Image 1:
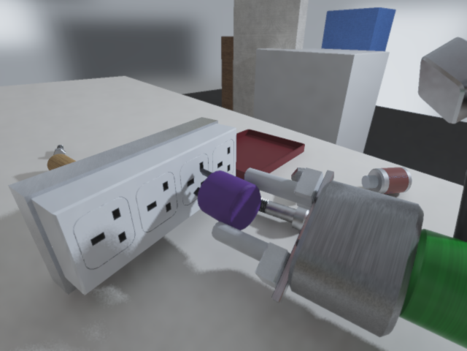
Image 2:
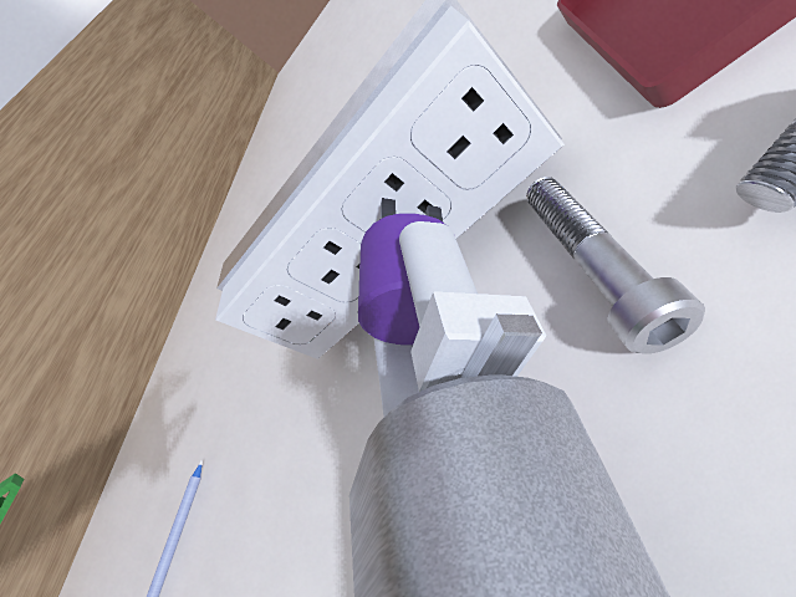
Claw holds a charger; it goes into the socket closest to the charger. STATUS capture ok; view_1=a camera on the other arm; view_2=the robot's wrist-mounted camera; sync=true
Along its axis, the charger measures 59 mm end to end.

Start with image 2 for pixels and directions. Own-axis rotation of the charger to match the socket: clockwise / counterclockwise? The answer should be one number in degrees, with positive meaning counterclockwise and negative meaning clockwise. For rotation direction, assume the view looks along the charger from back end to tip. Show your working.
Across its tip, its midline runs from (377, 216) to (433, 224)
Matched to the socket, that would run from (384, 204) to (425, 235)
So it's rolled about 31° counterclockwise
Answer: -31

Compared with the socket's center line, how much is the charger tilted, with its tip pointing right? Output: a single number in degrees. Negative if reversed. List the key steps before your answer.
Tip at (406, 220)
50 mm back along its center line: (411, 301)
If it were straight, that would be at (425, 291)
The difference has a component of 16.1 px left
At about 2.48 px/mm, that's 16.1 / 2.48 = 6.5 mm
Its back end leans asin(6.5 / 50) = 7° that way, so its tip points right
Answer: 7

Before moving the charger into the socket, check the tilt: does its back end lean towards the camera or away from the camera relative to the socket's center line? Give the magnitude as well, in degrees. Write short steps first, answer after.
Tip at (406, 220)
50 mm back along its center line: (411, 301)
If it were straight, that would be at (425, 291)
The difference has a component of 6.6 px away from the camera
At about 1.71 px/mm, that's 6.6 / 1.71 = 3.9 mm
Its back end leans asin(3.9 / 50) = 4° that way, so its tip points towards the camera
Answer: away, 4°

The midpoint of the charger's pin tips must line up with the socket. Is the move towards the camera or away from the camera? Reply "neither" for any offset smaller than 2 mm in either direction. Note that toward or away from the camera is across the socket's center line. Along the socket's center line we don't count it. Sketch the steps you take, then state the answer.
Image 2: tip at (406, 220), socket at (397, 209)
Image 1: tip at (200, 185), socket at (195, 179)
Let g be the gap along the axis, d the offset away from image 2's camera, and s the offset to the right in image 2
s ≈ 2.5 mm
In image 2 it looks 6.4 mm out along the axis: 0.55 g + 0.83 d - 0.01 s = 6.4
In image 1 it looks 6.6 mm out along the axis: 0.8 g + 0.04 d + 0.6 s = 6.6
Solving: g = 6.2 mm, d = 3.6 mm
Answer: towards
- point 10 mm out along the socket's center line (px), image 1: (203, 182)
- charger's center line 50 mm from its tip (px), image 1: (238, 204)
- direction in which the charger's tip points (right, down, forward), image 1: [-0.73, -0.32, 0.60]
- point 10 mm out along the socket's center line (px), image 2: (400, 220)
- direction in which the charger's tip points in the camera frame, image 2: [-0.03, -0.78, 0.62]
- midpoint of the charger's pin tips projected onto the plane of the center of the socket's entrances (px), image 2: (404, 213)
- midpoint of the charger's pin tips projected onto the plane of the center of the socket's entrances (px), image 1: (196, 183)
